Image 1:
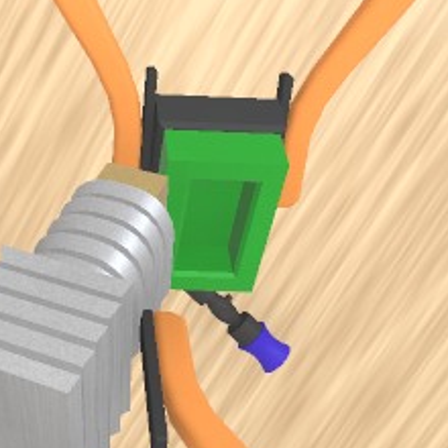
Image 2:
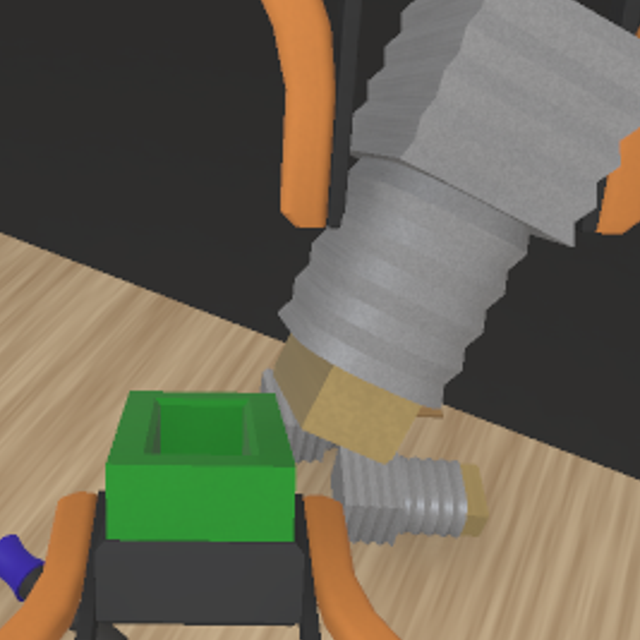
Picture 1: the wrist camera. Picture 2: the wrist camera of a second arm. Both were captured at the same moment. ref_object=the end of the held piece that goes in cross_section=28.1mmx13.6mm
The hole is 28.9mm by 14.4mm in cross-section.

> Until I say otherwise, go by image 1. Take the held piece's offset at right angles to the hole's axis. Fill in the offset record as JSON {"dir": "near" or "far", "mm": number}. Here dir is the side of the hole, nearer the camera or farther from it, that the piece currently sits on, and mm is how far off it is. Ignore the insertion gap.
{"dir": "near", "mm": 10.3}

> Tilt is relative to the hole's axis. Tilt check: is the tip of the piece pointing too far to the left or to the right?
right

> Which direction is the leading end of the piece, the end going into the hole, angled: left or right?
right

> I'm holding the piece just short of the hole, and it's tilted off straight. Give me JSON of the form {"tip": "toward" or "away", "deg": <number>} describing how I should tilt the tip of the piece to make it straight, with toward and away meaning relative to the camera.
{"tip": "toward", "deg": 6.0}

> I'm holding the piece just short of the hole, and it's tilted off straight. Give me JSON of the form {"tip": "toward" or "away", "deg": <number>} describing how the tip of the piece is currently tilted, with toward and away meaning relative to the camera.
{"tip": "away", "deg": 6.0}

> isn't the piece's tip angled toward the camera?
no

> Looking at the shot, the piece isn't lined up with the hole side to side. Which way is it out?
Left

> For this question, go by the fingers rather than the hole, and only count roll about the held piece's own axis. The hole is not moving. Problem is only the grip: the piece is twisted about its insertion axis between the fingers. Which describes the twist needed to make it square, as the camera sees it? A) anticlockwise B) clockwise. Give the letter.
B

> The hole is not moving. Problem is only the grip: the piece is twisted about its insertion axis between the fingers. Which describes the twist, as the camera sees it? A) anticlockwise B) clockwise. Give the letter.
A

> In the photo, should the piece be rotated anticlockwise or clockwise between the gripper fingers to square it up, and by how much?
It should be rotated 4.7° clockwise between the fingers.

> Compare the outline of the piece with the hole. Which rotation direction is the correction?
Clockwise
